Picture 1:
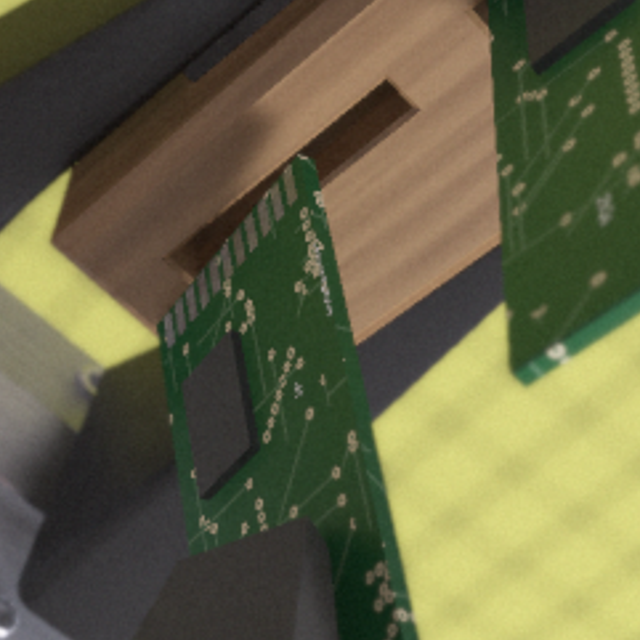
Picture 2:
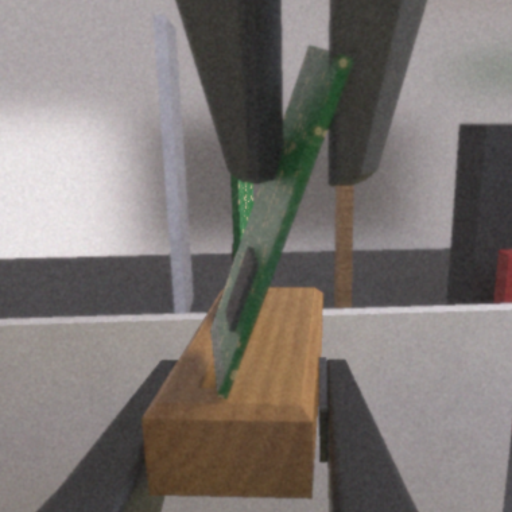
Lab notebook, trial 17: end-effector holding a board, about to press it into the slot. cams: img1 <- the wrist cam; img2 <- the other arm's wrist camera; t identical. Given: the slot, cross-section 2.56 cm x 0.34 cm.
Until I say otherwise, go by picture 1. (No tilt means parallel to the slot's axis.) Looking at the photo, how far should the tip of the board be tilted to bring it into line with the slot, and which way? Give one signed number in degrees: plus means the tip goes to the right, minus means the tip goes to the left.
15°
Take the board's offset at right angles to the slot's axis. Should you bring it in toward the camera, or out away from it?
In toward the camera
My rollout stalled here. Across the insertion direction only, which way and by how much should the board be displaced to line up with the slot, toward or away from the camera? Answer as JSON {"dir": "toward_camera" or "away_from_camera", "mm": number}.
{"dir": "toward_camera", "mm": 5.3}
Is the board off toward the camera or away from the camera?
away from the camera
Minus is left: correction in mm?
4.0 mm
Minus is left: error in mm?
-4.0 mm
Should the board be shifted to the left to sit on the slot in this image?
No
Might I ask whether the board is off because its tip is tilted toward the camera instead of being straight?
Yes
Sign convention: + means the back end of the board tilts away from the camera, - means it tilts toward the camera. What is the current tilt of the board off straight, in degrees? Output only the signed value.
+15
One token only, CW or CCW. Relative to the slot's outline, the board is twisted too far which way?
CCW
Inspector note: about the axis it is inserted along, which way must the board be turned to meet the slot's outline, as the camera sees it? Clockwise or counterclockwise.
clockwise
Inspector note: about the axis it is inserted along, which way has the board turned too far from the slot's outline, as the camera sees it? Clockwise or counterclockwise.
counterclockwise
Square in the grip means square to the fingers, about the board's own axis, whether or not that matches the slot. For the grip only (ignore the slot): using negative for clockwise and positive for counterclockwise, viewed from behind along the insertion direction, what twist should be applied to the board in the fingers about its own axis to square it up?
-31°
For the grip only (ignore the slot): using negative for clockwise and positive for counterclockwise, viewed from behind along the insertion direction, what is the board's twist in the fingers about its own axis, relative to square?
31°
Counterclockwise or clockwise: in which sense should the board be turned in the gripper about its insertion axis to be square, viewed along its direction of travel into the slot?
Clockwise
